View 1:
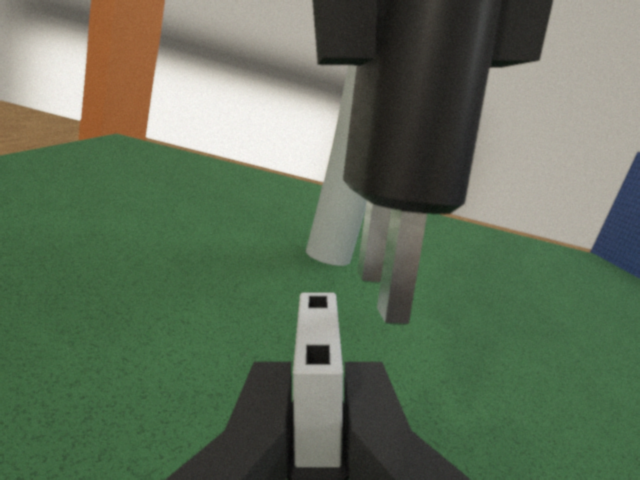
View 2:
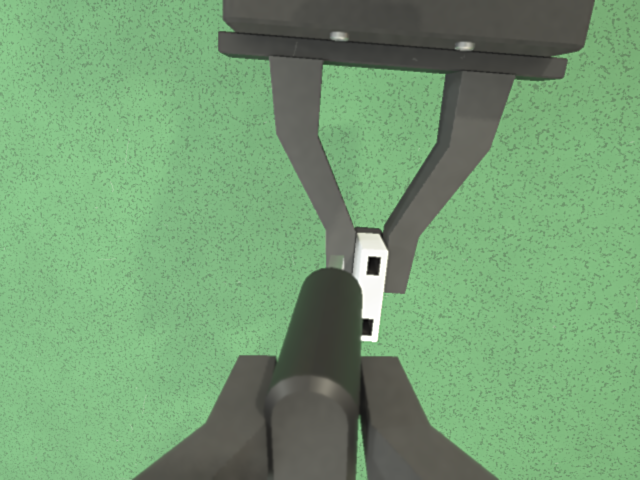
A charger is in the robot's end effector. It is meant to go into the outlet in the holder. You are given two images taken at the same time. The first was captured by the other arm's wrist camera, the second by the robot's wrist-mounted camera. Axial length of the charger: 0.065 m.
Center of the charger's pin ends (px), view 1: (378, 296)
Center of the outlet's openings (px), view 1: (318, 325)
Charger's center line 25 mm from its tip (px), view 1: (397, 165)
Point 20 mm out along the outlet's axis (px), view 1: (318, 230)
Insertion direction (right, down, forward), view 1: [0.00, 0.96, 0.30]
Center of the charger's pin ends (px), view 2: (336, 296)
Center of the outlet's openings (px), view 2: (370, 297)
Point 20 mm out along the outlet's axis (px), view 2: (378, 325)
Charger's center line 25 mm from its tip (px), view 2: (329, 342)
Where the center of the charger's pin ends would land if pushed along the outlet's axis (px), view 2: (335, 286)
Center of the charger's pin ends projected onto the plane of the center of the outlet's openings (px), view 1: (377, 332)
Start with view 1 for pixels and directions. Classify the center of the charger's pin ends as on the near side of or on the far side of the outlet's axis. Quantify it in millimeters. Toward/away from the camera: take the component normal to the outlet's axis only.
Near side, 2.0 mm
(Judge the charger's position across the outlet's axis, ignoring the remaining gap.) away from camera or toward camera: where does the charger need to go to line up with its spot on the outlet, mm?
away from camera, 2.0 mm
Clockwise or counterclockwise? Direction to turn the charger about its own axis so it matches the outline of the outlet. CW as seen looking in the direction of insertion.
Clockwise
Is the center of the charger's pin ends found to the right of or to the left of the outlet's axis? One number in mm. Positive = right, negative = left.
11.9
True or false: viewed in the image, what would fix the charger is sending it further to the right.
False
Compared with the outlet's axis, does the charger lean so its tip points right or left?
Left
